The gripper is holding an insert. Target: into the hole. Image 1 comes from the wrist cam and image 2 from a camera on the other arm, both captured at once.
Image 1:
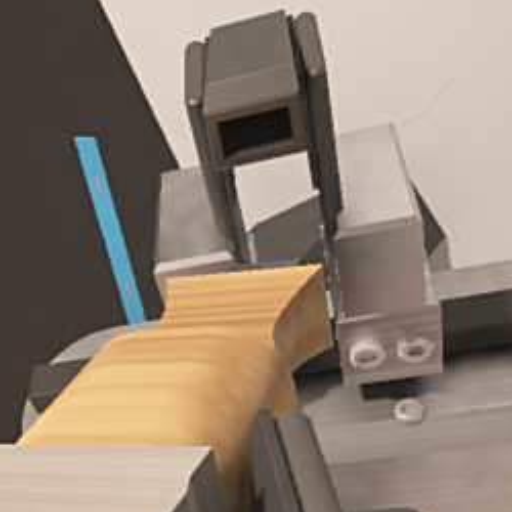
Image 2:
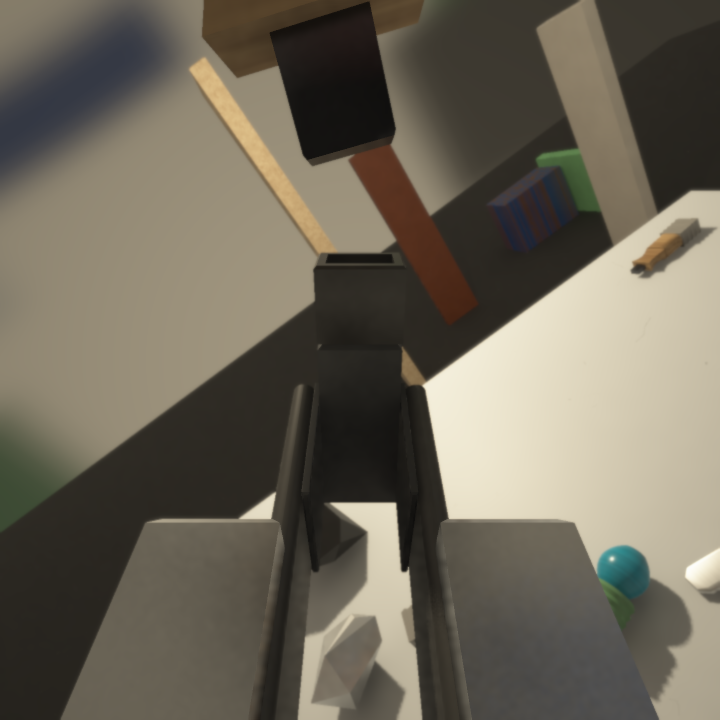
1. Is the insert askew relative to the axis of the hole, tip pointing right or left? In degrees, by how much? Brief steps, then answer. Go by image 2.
Tip at [350, 151]
10 mm back along its center line: [321, 28]
If it were straight, that would be at [349, 16]
The difference has a component of 29.5 px left
At about 11.88 px/mm, that's 29.5 / 11.88 = 2.5 mm
Its back end leans asin(2.5 / 10) = 14° that way, so its tip points right
So: Right, 14 degrees
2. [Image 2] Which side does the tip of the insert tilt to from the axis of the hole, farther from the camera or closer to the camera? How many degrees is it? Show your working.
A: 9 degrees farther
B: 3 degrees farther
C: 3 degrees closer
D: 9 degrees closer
If it were straight, the insert would be seen about 89° from end-on
It's seen about 98° from end-on
Its back end leans 98 - 89 = 9° farther from the camera, so its tip points closer to the camera
So: D
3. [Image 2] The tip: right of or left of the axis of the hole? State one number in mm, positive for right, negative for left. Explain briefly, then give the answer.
Tip at [350, 151], hole at [360, 258]
Gap along the axis ≈ 13.2 mm
Pushed straight in, it lands at [352, 289]
Its miss has a component of 7.9 px left
Scale that way ≈ 8.26 px/mm
Offset = 7.9 / 8.26 = 1.0 mm
So: -1.0
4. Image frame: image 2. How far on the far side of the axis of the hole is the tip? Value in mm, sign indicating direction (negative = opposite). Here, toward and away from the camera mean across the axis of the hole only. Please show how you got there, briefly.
Image 2: tip at [350, 151], hole at [360, 258]
Image 1: tip at [269, 278], hole at [255, 133]
Let g be the gap along the axis, d the offset away from image 2's camera, and s the offset to the right in image 2
s ≈ -1.0 mm
In image 2 it looks 9.7 mm out along the axis: 0.97 g + 0.23 d = 9.7
In image 1 it looks 17.5 mm out along the axis: 0.35 g - 0.93 d - 0.12 s = 17.5
Solving: g = 13.2 mm, d = -13.7 mm
So: -13.7
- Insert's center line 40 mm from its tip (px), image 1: [157, 449]
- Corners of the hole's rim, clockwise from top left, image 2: [327, 254], [392, 254], [394, 263], [325, 263]
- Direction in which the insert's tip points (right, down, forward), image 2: [0.25, 0.92, 0.29]
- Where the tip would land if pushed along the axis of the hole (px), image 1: [266, 230]
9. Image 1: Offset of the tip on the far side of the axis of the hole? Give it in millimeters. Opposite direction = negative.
13.8
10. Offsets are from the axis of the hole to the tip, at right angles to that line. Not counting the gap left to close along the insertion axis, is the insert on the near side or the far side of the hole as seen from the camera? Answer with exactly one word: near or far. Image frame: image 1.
far
